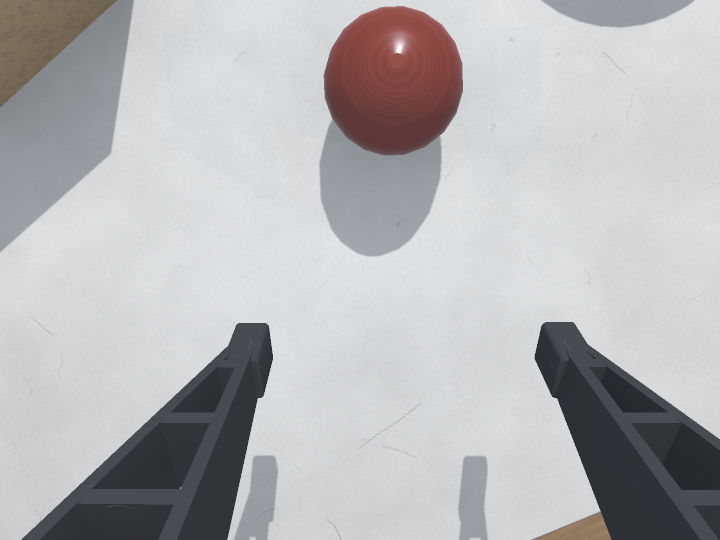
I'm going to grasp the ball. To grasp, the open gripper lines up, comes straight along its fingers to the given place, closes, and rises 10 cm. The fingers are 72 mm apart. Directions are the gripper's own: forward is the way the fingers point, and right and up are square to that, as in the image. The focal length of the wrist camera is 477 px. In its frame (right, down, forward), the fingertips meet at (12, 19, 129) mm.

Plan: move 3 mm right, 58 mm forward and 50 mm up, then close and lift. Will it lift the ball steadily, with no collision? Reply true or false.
true
